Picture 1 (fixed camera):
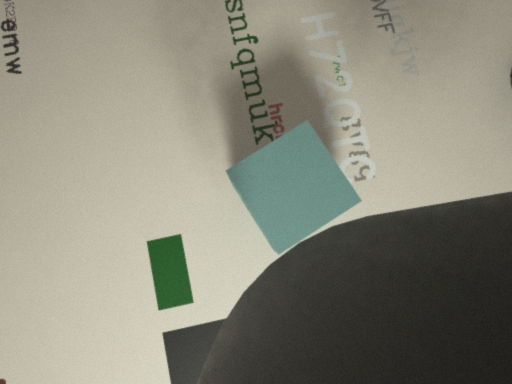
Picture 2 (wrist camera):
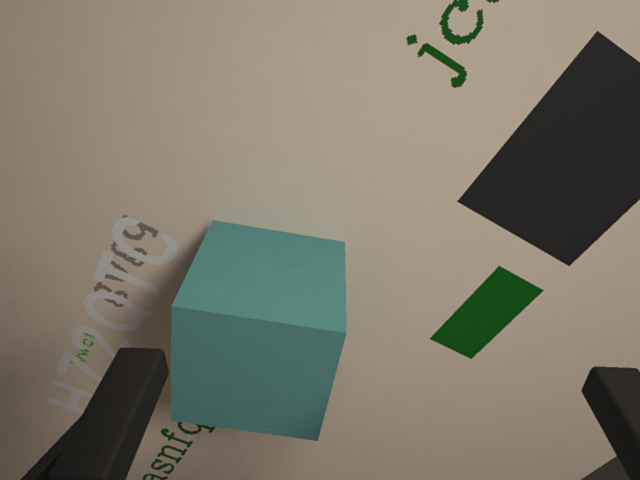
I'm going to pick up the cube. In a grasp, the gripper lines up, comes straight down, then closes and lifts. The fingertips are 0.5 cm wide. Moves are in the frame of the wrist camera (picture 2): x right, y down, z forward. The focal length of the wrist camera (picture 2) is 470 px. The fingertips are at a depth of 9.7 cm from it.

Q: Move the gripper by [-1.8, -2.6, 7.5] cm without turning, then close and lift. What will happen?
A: A finger catches its edge, and pushes it aside.
